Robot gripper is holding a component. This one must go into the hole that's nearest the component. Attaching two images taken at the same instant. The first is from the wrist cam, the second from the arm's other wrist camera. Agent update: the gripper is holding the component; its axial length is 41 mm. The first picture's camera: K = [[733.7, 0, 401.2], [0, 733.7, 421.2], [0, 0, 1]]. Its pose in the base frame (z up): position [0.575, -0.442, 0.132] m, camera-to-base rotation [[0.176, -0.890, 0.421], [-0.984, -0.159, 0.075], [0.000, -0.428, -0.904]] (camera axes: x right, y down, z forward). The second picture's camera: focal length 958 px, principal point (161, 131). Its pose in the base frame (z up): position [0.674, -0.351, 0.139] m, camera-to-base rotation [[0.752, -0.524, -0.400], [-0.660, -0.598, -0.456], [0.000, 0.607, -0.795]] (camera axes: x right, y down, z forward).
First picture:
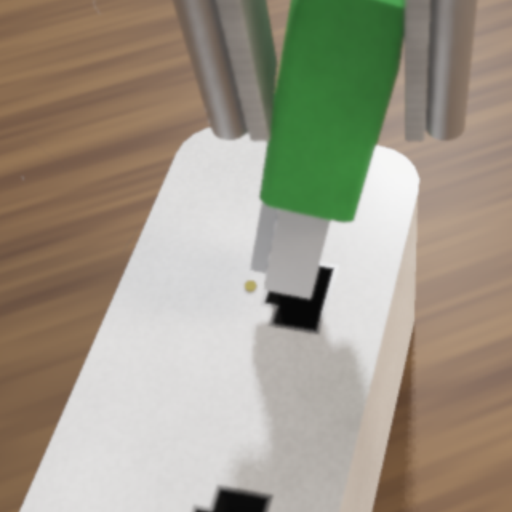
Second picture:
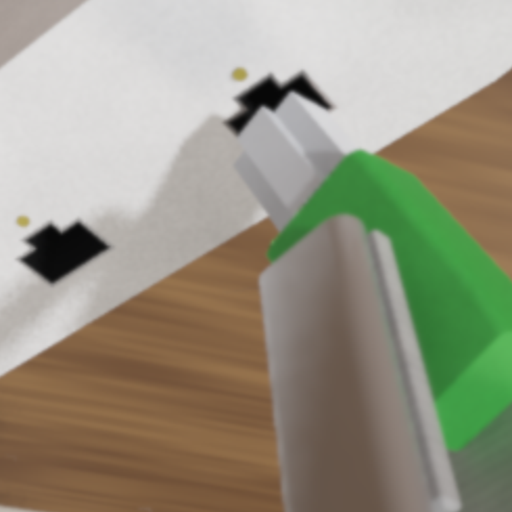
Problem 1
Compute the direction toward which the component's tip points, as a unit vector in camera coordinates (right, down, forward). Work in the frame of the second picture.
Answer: [-0.36, -0.57, 0.74]

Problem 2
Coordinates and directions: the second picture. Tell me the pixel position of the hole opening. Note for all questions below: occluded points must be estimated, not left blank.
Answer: (279, 114)

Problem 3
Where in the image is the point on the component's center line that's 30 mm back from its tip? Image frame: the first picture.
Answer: (334, 68)

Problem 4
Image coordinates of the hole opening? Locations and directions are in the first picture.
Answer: (304, 295)

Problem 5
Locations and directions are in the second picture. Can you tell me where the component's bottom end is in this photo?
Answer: (278, 136)

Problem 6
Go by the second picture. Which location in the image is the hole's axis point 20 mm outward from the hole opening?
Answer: (297, 220)

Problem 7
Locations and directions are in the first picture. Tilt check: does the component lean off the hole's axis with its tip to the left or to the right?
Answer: Left

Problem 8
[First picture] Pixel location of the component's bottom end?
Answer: (289, 268)

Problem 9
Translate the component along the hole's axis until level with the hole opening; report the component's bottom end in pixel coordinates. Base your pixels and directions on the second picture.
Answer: (273, 107)

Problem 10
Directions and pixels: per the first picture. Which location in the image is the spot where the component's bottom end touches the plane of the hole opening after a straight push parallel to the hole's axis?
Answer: (294, 293)

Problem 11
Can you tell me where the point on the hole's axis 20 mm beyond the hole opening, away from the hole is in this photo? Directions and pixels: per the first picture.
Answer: (285, 203)

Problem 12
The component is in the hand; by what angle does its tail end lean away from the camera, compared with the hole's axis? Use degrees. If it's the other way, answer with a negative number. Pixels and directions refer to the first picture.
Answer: 9.4

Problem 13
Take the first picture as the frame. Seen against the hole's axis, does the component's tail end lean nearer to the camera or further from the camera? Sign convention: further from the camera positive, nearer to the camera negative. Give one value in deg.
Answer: 9.4

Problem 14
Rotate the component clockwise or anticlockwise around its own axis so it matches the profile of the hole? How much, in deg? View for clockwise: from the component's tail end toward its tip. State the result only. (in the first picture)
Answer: Clockwise, 11.1°

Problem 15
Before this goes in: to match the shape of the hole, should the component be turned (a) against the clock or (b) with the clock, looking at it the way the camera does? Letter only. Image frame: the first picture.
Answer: b
